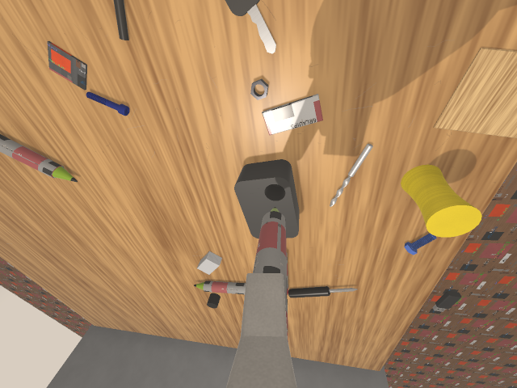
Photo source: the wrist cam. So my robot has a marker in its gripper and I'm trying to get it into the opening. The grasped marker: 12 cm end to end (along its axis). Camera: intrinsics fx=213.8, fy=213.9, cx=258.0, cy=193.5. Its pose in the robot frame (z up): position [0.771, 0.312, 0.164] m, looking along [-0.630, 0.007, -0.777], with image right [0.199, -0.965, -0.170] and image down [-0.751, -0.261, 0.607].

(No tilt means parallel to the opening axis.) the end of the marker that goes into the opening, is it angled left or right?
left
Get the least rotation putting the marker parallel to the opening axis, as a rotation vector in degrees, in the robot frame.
[0, -15, 0]
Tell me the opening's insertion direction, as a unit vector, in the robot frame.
[0.00, 0.00, -1.00]
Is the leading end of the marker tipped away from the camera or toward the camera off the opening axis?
away
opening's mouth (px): (274, 192)
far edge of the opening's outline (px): (273, 200)
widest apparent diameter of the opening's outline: 21 px
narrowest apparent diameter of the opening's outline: 17 px
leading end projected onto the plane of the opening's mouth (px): (277, 194)
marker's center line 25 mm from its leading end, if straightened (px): (271, 229)
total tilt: 15 degrees
